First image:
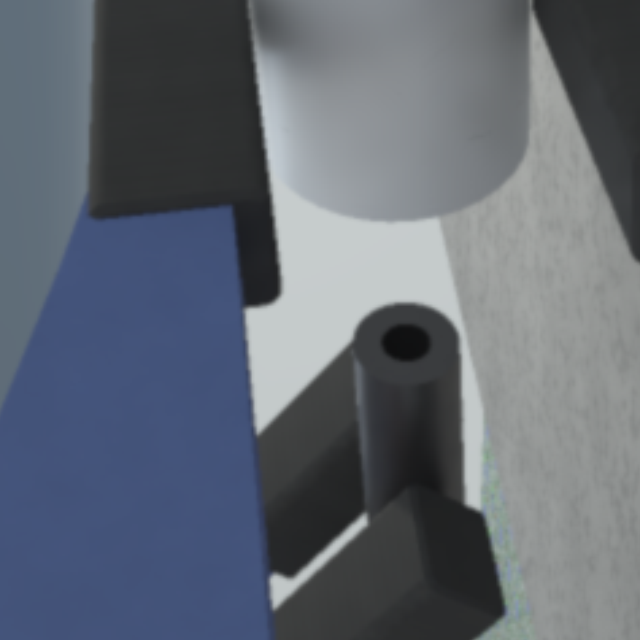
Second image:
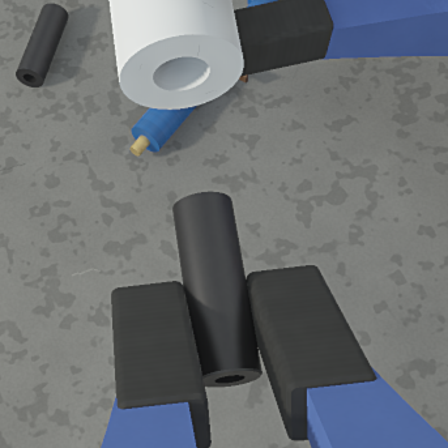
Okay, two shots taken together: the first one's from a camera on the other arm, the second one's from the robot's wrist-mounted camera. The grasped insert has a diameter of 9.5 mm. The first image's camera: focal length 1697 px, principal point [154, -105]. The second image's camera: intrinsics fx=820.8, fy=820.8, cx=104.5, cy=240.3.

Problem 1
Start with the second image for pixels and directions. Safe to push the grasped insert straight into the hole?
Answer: Yes. It's lined up and straight, so slide it straight in.

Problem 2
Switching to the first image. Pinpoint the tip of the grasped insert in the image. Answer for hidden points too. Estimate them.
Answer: [406, 342]

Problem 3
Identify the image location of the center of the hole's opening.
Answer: [394, 127]

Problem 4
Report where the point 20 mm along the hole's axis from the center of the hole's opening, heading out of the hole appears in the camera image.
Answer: [403, 302]

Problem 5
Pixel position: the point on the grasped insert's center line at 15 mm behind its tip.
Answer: [412, 453]

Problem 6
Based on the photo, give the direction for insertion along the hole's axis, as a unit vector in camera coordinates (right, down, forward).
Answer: [-0.12, -0.83, -0.54]

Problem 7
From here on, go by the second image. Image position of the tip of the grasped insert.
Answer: [202, 205]

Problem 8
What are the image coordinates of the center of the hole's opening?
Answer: [181, 74]

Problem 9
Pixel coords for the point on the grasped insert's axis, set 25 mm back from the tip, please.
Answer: [226, 358]

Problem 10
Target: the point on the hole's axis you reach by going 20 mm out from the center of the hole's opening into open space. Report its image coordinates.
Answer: [197, 177]

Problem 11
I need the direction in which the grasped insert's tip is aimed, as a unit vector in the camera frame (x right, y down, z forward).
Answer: [-0.09, -0.91, 0.41]

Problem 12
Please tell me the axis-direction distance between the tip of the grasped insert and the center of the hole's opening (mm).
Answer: 25.1 mm

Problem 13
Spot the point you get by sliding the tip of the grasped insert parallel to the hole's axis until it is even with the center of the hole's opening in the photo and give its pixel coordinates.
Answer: [181, 74]

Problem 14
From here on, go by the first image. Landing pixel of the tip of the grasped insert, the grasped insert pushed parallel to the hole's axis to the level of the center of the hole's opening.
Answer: [394, 127]
